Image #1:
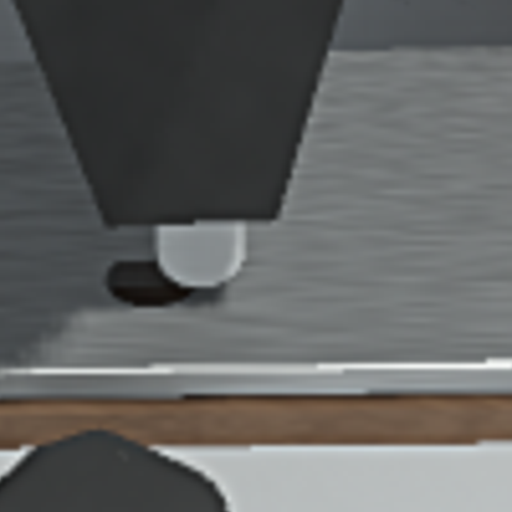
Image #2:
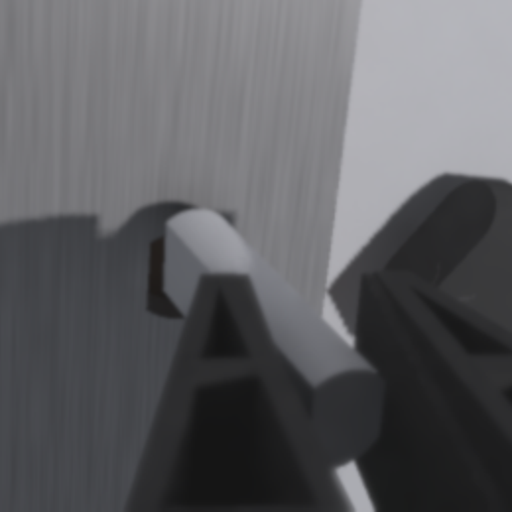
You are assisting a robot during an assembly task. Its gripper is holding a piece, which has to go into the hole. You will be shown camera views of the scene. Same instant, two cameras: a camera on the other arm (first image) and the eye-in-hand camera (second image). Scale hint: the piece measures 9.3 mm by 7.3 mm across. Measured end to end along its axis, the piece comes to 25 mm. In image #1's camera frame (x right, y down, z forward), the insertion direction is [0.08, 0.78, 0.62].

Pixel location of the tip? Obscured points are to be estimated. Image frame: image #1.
(200, 251)

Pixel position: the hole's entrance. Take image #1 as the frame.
(152, 277)

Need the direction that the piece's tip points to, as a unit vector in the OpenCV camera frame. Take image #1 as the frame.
[0.08, 0.55, 0.83]

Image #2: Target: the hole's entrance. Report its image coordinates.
(179, 276)

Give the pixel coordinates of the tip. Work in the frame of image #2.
(189, 251)

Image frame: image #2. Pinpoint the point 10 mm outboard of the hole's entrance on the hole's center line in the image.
(195, 339)

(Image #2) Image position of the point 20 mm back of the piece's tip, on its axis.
(304, 380)

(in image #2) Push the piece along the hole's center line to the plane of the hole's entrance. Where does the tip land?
(183, 231)

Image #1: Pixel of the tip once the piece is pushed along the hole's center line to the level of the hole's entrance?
(201, 277)

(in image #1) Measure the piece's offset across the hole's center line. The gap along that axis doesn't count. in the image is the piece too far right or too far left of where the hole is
too far right

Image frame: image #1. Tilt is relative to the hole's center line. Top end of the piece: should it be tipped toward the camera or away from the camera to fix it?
away

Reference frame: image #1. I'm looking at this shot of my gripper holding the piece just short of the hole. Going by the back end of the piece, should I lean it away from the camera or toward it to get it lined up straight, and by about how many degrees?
Away from the camera, 18°

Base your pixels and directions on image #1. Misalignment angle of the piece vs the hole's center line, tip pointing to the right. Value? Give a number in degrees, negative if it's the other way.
0
